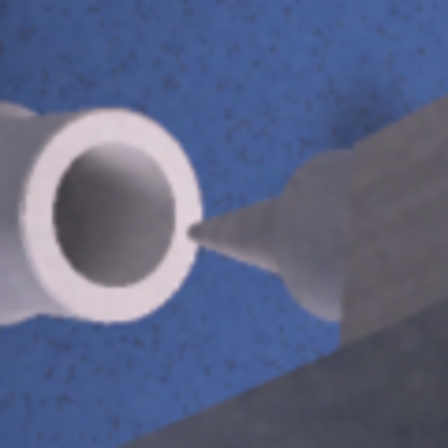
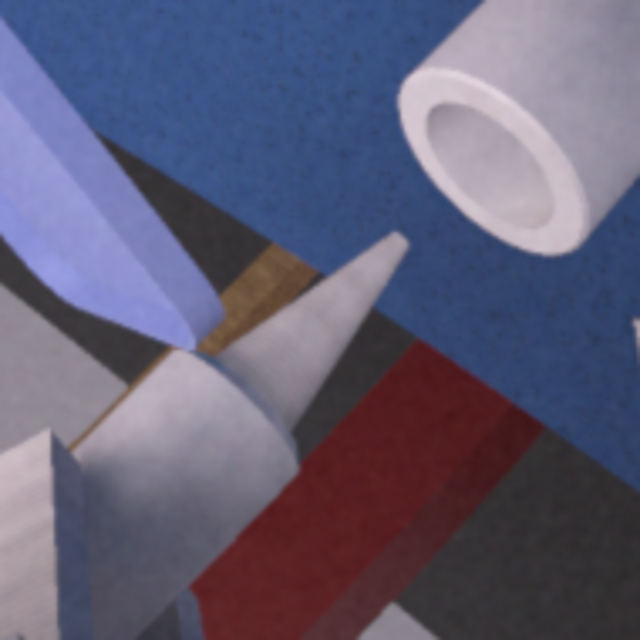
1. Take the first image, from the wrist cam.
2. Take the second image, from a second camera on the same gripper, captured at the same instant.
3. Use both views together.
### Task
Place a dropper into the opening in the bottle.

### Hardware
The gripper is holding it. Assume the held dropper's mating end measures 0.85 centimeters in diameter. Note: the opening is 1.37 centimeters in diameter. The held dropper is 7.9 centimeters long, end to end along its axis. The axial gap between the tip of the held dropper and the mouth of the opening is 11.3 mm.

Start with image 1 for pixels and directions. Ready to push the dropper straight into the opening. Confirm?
Yes. It's lined up and straight, so guide it straight in.
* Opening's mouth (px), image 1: (116, 215)
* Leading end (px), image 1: (195, 233)
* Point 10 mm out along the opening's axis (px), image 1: (174, 215)
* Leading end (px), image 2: (400, 240)
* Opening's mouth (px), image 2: (489, 166)
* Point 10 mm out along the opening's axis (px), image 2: (416, 245)
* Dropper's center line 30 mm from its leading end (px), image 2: (138, 510)
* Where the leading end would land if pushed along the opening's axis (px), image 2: (484, 150)
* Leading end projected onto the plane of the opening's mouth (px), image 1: (127, 231)

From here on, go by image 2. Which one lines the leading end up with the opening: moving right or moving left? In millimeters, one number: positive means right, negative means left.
1.2

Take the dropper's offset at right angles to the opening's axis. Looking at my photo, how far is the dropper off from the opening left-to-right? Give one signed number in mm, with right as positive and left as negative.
-1.2 mm
